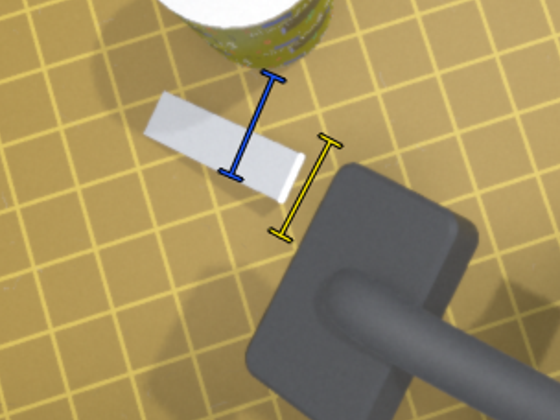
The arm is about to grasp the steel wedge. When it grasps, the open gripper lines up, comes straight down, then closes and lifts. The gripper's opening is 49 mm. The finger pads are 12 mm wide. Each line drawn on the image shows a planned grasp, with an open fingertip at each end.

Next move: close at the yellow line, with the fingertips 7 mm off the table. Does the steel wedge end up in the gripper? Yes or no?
Yes
